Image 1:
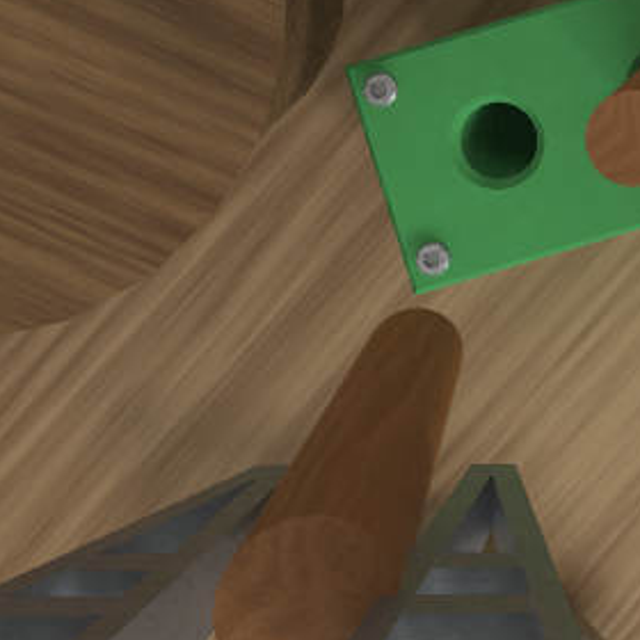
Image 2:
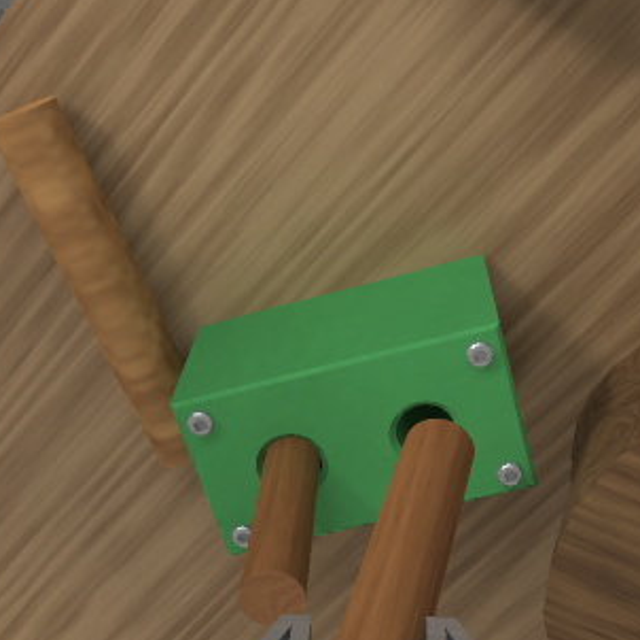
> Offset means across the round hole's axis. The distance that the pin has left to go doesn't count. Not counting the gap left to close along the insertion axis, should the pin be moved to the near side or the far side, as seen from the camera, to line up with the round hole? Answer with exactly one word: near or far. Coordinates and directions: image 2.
far

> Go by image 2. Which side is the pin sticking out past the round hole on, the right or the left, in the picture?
right

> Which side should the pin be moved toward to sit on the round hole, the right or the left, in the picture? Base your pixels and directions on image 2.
left

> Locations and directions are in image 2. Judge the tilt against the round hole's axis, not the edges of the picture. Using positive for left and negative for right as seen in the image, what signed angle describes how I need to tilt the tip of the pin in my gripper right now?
12.0°

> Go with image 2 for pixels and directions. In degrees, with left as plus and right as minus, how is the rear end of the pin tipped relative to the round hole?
+12.0°

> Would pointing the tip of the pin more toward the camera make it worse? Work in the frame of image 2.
Yes

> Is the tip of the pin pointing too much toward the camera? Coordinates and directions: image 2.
Yes

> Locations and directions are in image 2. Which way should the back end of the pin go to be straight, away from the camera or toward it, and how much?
Toward the camera, 4.6 degrees.
